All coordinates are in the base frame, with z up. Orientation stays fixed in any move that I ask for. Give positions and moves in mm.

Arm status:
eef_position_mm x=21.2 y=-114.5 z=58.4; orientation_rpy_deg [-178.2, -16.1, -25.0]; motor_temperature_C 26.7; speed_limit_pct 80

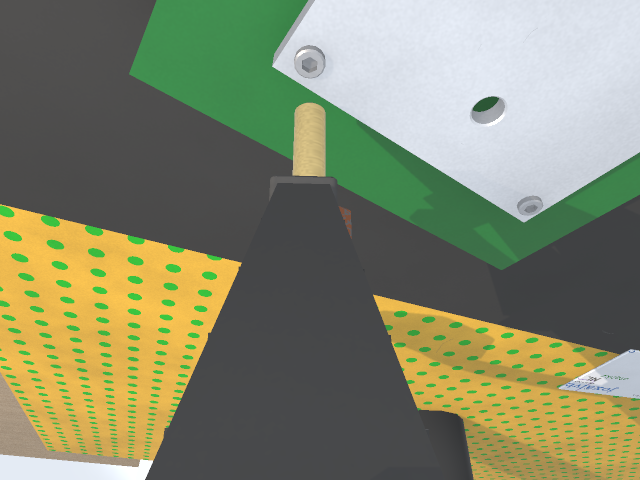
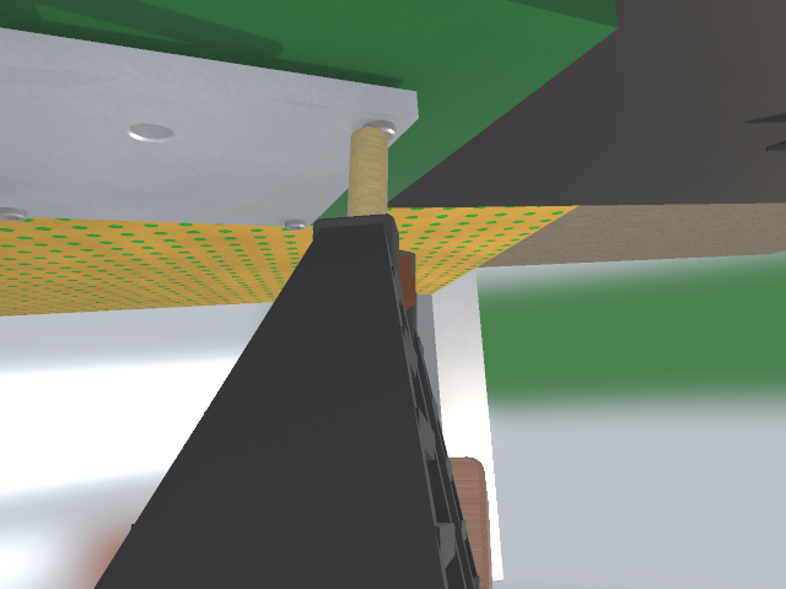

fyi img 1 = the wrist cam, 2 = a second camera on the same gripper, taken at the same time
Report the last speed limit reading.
80%
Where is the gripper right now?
x=21.2 y=-114.5 z=58.4
